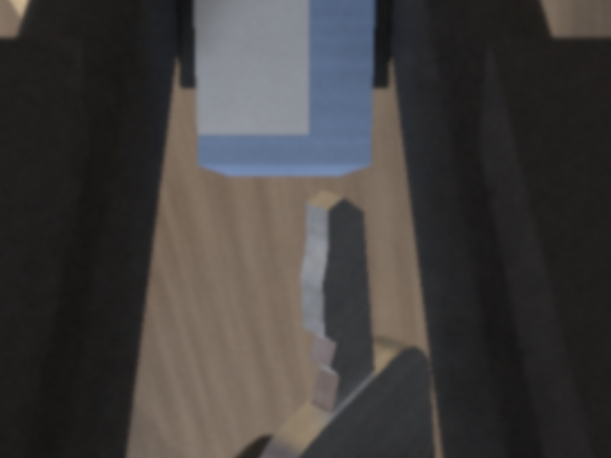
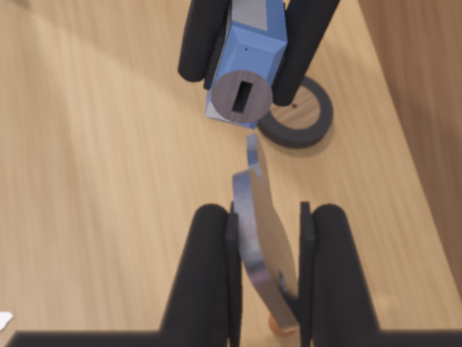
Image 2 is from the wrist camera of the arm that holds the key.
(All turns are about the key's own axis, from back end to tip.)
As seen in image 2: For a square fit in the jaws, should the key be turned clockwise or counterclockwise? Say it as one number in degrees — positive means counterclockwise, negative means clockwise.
-20
